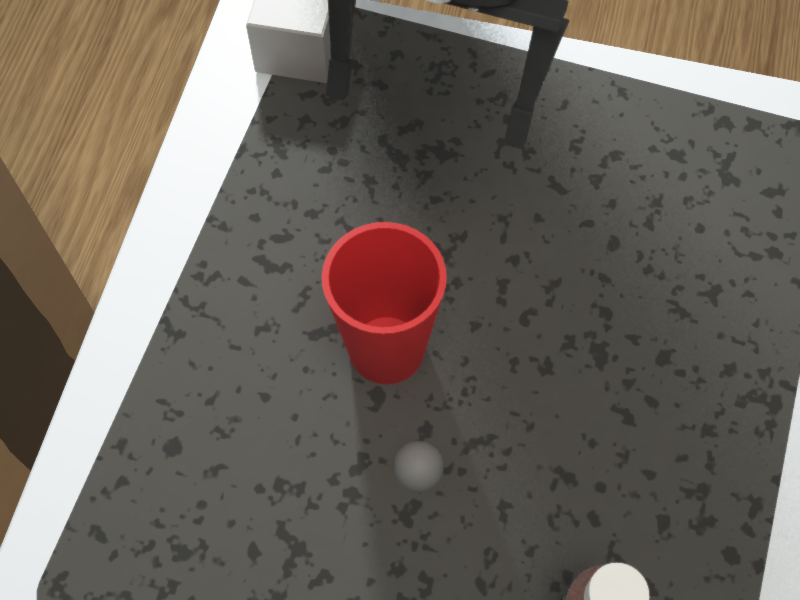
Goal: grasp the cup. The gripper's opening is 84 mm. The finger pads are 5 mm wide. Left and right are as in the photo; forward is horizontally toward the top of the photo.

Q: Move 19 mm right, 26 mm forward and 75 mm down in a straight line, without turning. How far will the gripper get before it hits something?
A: All the way
